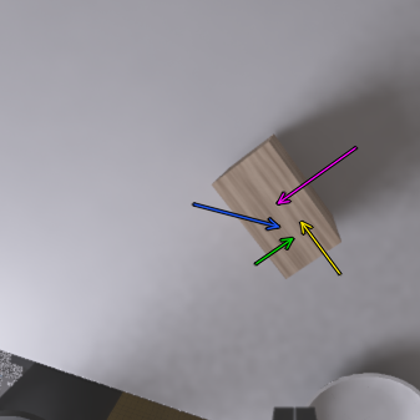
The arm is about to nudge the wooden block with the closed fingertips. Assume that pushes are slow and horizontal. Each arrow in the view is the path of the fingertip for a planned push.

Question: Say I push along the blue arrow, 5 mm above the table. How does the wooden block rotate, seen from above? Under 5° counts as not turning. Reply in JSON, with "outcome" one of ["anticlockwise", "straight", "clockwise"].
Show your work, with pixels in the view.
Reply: The push goes from [194, 204] to [278, 226].
In the view, it goes mostly right.
The center of mass is at [279, 201]. Projected to the push's height, it's at [280, 193].
The push's line passes below the center of mass.
Pushing right, below the center of mass, turns it counterclockwise.
Answer: {"outcome": "anticlockwise"}
